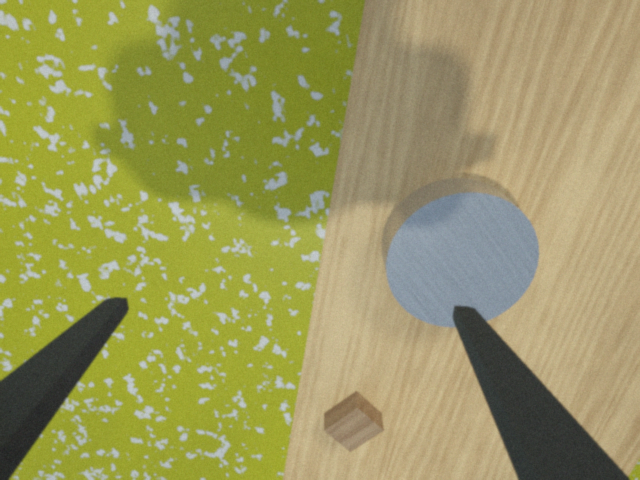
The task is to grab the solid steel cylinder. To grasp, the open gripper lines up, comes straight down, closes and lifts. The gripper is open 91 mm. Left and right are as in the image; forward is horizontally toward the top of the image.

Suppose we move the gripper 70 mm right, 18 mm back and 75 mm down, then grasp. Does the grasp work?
Yes
